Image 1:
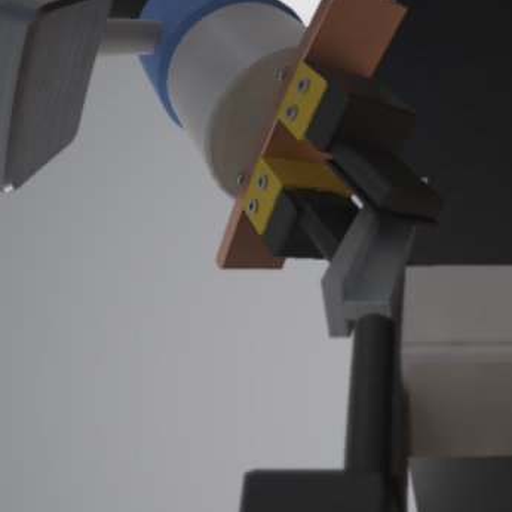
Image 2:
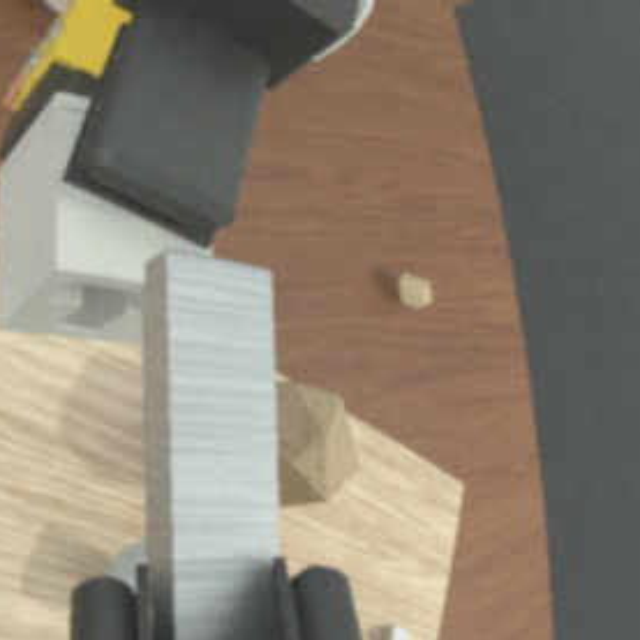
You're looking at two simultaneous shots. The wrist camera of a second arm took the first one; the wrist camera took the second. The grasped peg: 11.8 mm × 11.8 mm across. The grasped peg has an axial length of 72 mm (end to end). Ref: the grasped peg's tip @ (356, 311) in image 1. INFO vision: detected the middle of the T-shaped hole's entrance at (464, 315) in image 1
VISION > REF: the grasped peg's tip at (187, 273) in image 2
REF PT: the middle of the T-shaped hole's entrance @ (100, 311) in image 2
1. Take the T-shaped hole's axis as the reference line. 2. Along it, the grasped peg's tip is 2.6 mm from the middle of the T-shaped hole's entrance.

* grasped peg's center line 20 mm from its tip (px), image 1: (376, 261)
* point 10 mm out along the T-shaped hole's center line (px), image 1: (461, 286)
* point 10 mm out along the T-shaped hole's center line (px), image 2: (102, 391)
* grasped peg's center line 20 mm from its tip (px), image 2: (191, 469)
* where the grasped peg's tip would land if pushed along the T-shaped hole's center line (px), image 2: (185, 250)
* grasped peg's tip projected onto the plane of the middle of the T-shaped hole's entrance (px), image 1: (355, 319)
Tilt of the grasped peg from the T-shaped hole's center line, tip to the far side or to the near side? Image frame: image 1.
near side
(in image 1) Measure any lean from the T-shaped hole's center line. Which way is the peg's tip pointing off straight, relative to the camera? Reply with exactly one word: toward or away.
toward
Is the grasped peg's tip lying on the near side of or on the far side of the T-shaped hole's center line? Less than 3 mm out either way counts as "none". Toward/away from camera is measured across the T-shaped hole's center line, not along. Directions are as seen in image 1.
none
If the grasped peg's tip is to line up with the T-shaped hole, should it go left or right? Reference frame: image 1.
right
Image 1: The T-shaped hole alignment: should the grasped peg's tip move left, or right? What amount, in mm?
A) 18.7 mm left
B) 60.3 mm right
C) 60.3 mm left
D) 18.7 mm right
D
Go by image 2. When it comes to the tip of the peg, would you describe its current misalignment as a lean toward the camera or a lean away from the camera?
Toward
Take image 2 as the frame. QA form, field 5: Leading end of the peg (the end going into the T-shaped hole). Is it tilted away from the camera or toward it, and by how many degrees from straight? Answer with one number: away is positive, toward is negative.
-6°
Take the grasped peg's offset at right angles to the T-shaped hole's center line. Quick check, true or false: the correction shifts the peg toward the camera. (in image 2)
False
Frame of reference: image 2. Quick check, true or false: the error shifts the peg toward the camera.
True
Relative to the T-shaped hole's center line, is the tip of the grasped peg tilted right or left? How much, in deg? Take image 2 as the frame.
1° right
